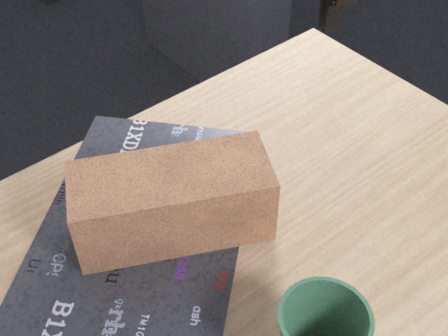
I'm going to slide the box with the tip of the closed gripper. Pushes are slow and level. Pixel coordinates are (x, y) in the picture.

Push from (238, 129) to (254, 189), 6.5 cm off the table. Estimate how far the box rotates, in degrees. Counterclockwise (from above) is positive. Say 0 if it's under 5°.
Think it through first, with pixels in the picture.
In the picture, it goes mostly down.
The center of mass is at (172, 201). Projected to the push's height, it's at (170, 182).
The push's line passes right of the center of mass.
Pushing down, right of the center of mass, turns it clockwise.
Answer: -31
